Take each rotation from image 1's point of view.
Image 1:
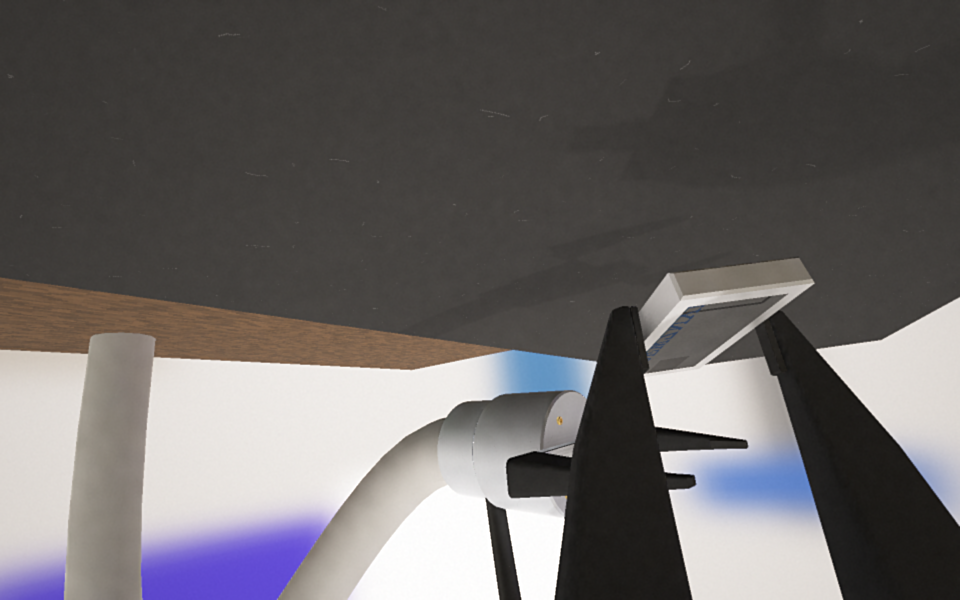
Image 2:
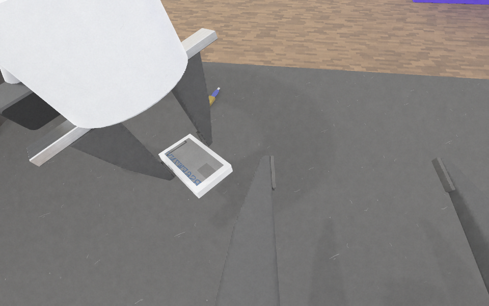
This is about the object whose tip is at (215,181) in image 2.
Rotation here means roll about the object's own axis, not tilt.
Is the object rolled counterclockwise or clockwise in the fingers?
counterclockwise

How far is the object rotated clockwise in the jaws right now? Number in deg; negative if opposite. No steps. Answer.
-9.0

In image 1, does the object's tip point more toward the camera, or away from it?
away
